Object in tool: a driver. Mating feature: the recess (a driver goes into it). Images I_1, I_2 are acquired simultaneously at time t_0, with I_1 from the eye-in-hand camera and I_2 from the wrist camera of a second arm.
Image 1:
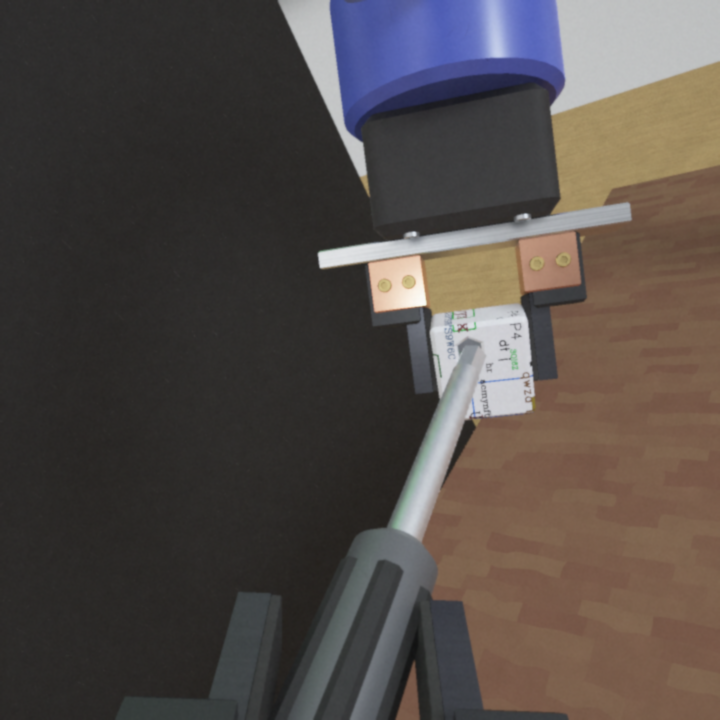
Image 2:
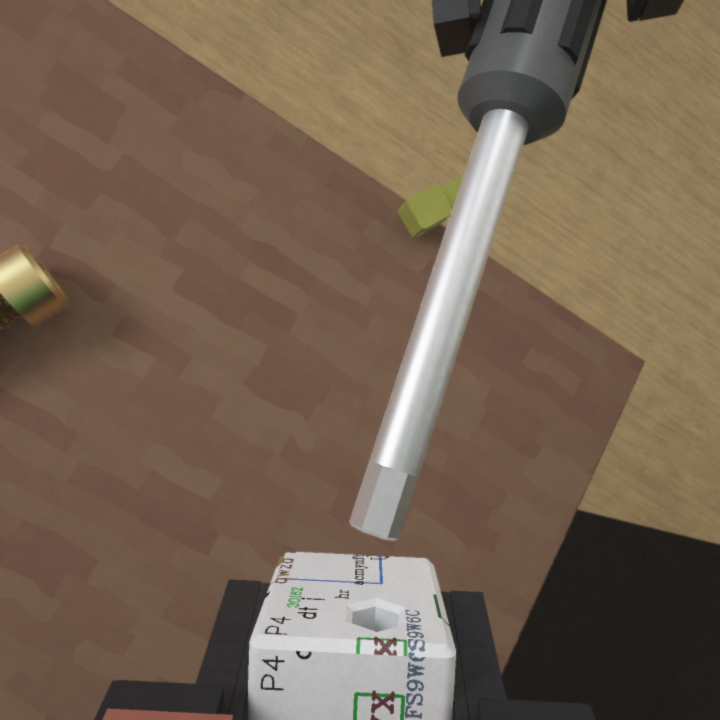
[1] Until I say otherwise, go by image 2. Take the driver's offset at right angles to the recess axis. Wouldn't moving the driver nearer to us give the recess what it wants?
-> No

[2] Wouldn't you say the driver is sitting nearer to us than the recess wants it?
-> Yes

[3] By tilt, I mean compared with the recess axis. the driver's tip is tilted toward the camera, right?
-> yes

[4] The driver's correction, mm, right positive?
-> 1.1 mm

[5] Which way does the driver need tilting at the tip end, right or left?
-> Right

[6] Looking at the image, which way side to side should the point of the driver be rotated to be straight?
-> Right
